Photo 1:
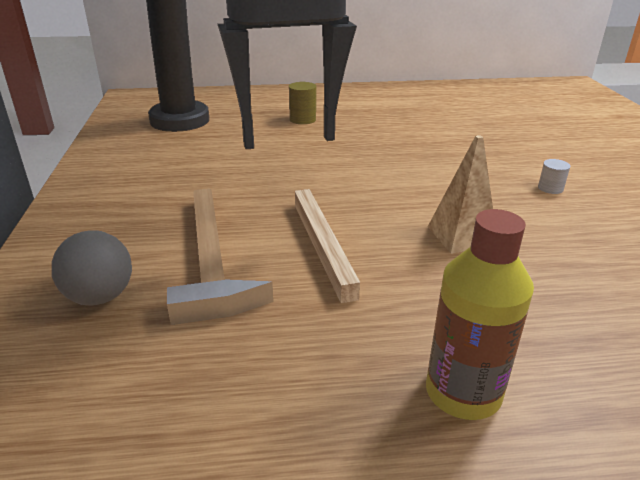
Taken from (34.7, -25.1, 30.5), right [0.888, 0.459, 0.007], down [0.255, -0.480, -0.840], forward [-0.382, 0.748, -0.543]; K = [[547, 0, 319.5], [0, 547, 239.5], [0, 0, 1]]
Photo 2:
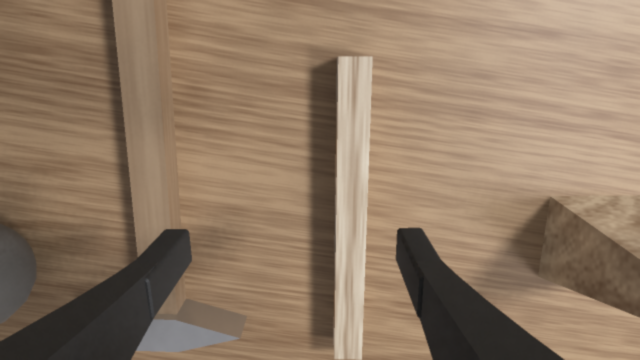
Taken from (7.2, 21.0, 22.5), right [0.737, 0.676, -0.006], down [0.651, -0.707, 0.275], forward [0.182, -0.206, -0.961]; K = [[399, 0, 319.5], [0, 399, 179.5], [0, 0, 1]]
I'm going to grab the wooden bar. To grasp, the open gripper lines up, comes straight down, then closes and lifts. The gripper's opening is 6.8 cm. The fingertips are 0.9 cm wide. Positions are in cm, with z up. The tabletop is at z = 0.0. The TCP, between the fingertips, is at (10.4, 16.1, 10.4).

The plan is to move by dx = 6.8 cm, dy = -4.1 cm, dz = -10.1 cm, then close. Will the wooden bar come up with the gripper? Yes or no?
Yes

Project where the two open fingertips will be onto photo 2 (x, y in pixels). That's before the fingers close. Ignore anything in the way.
(288, 287) and (397, 286)

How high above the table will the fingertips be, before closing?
0.3 cm
